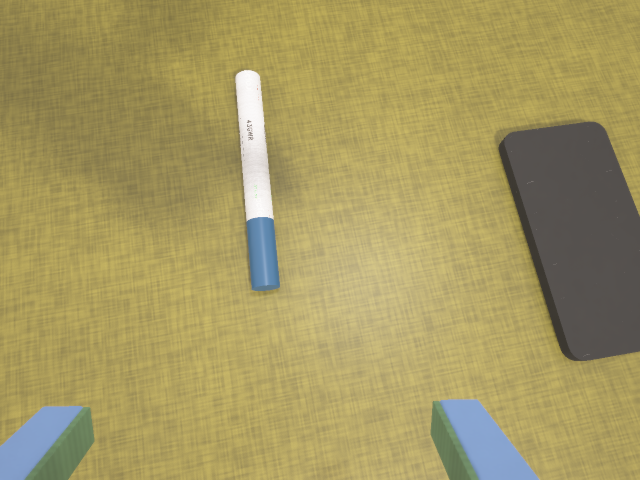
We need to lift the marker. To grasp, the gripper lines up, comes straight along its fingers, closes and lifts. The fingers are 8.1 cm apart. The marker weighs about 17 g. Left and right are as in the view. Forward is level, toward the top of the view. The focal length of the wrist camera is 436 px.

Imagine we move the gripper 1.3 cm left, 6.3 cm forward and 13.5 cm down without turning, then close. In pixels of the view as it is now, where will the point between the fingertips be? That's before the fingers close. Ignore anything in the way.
[267, 277]

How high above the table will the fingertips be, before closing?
0.5 cm

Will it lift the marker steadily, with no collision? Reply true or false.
true

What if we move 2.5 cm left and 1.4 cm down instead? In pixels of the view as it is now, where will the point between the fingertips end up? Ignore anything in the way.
[177, 414]

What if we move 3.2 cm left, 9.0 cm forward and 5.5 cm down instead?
[208, 173]
